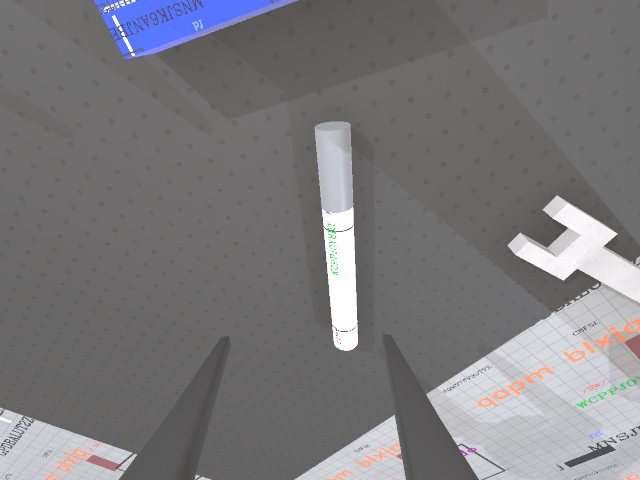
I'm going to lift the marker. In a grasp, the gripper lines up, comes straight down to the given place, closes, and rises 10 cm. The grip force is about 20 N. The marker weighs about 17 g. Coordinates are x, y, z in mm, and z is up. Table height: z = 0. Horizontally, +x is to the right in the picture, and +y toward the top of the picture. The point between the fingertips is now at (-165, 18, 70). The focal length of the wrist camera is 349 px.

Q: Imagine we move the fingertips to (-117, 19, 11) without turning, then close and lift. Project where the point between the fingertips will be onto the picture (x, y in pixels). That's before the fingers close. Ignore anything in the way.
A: (396, 256)

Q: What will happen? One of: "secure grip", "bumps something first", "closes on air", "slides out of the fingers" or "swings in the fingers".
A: bumps something first

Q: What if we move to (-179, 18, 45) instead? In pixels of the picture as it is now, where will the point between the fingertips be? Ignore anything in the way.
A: (278, 299)

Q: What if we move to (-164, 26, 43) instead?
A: (308, 283)

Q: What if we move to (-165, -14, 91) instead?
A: (305, 435)

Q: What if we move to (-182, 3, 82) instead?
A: (261, 388)
